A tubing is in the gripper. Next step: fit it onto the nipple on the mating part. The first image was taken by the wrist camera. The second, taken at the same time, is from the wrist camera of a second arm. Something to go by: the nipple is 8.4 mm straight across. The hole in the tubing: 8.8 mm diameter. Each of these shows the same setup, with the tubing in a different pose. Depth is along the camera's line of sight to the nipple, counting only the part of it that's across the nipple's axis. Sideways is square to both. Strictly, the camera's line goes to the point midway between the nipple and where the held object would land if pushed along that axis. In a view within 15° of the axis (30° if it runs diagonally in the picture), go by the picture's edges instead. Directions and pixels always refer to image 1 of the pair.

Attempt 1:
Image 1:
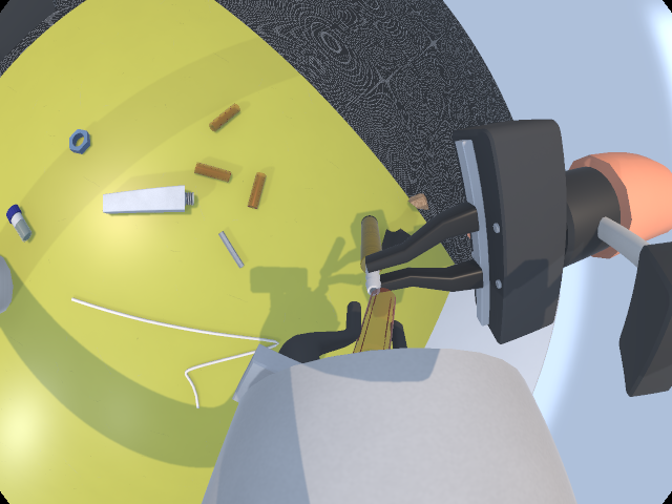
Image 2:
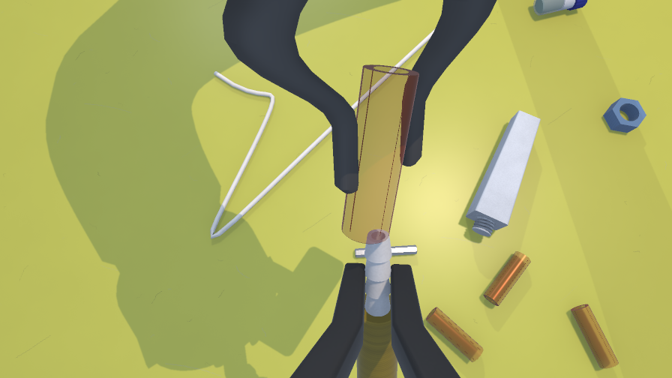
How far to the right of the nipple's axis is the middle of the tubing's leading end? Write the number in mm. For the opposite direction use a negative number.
4.5
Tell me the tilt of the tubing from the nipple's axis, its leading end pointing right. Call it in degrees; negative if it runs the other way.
8
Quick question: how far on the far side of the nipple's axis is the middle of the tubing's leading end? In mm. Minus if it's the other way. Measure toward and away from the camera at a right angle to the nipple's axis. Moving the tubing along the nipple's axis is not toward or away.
2.9
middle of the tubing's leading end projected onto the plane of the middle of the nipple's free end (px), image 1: [382, 294]

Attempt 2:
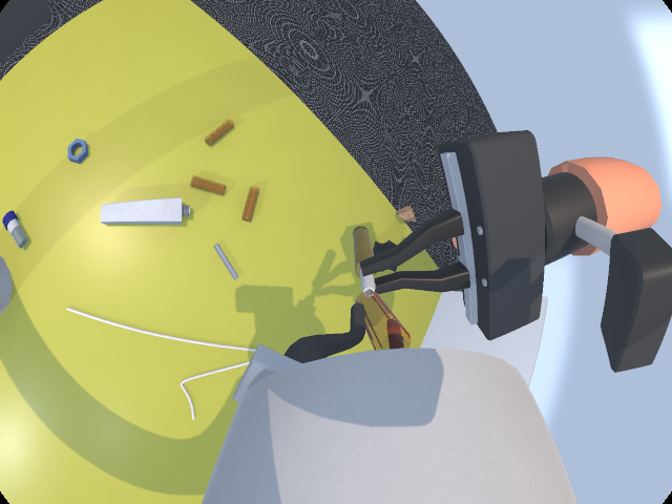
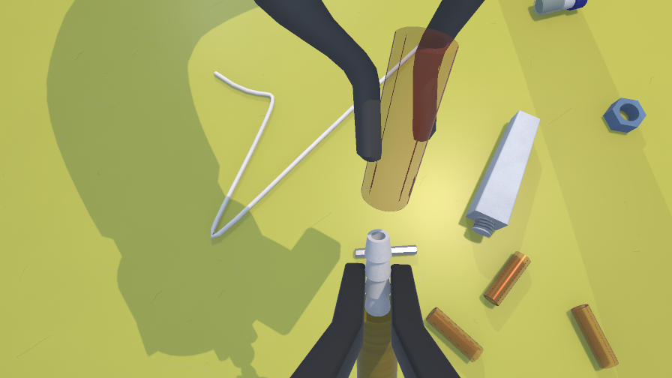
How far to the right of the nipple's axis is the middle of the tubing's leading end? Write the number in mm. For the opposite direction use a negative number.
-1.1
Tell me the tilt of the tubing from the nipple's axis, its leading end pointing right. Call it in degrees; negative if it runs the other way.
-9
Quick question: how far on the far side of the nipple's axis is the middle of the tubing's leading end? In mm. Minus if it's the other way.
-1.6
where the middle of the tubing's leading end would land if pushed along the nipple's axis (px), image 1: [366, 290]

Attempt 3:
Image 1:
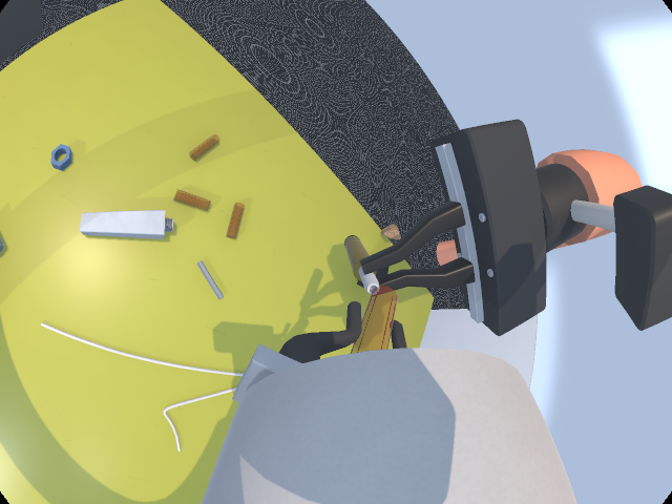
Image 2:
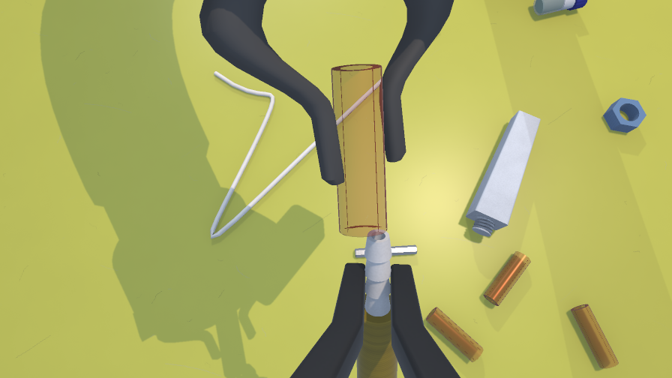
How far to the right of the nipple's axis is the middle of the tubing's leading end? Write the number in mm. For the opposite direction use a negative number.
3.2
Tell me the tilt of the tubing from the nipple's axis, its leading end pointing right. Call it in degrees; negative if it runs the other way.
22
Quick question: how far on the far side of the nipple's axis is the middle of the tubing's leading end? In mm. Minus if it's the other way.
4.7
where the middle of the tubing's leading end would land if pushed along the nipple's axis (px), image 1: [382, 293]
